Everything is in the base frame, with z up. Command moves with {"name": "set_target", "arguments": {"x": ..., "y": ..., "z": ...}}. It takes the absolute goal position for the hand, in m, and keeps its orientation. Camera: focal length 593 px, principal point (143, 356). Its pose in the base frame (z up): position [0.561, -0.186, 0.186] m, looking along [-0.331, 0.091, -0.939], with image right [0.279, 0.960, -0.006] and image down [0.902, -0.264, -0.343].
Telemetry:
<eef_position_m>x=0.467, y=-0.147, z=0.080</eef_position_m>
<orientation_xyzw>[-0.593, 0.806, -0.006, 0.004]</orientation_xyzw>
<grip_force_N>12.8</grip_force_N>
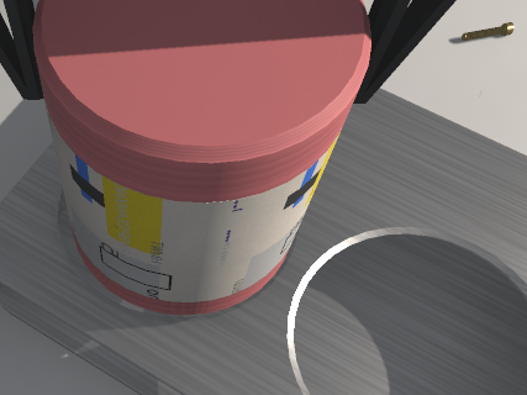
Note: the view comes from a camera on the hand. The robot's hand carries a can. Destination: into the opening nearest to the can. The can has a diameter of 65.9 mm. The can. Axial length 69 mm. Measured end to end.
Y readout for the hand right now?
-0.147 m
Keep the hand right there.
{"name": "set_target", "arguments": {"x": 0.467, "y": -0.147, "z": 0.080}}
